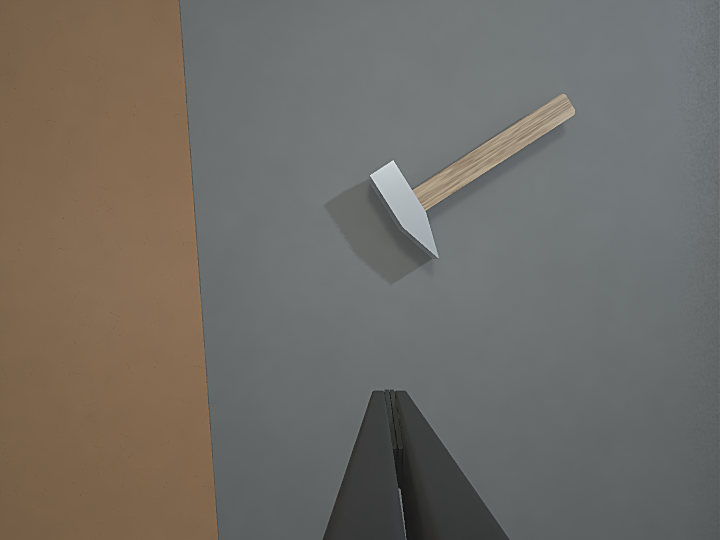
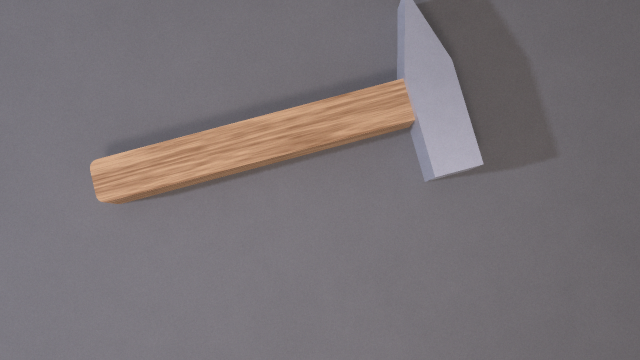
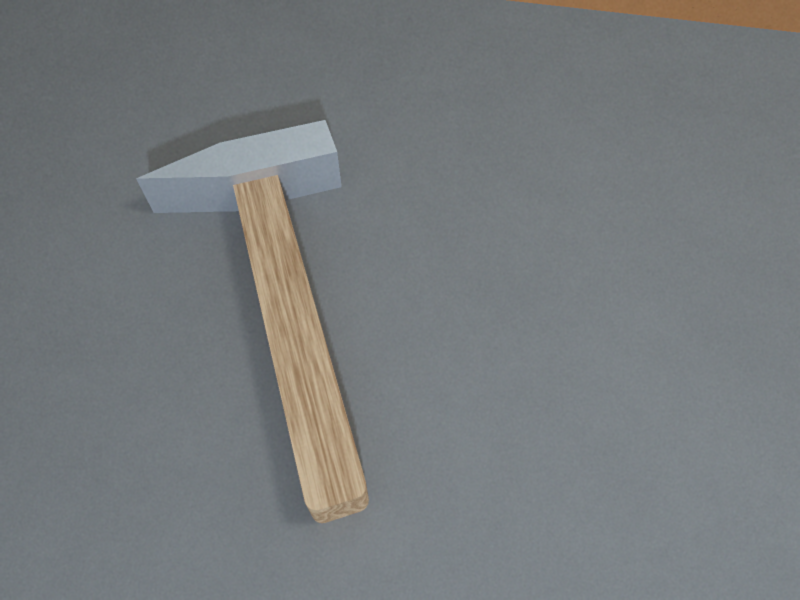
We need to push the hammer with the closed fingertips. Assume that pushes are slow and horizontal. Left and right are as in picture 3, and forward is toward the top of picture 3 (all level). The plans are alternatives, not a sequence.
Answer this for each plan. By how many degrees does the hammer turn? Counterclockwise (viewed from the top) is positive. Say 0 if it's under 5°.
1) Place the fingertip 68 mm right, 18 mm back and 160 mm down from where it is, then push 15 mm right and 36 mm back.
0
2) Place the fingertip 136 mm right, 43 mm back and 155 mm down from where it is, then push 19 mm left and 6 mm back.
0
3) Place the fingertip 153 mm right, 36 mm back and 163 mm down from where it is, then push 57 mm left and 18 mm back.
0
